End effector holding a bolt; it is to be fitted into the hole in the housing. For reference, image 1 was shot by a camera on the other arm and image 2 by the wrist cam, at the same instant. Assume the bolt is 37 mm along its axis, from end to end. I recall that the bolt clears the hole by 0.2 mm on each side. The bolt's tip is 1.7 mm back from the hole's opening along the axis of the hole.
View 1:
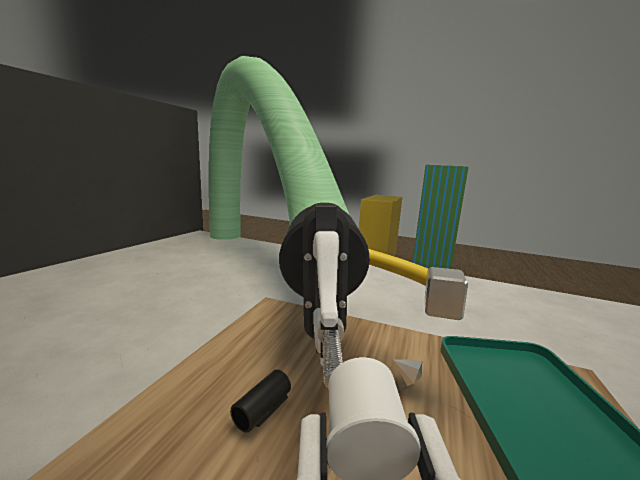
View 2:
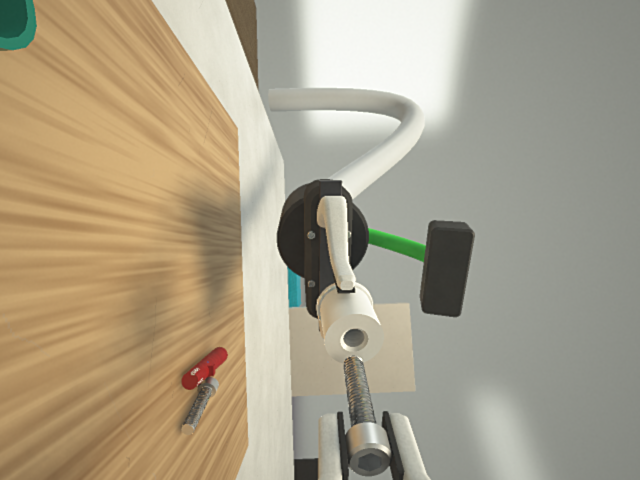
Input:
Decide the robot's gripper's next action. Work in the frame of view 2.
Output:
Tilt the bolt's back end 3.5° right, pivoting on its tip. Shift the bolt 0.29 cm right and 0.90 cm toward the camera. Then push it straight in.
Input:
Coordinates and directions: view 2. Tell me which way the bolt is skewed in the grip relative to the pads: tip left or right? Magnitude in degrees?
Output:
0.0°
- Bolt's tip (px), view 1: (334, 381)
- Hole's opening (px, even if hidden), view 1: (361, 384)
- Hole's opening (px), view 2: (354, 340)
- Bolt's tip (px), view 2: (353, 363)
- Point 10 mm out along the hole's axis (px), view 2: (359, 358)
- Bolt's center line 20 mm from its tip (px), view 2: (360, 407)
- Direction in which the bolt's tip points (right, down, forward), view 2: [-0.01, -0.31, 0.95]
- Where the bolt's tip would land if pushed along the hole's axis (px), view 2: (352, 360)
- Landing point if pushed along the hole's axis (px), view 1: (334, 385)
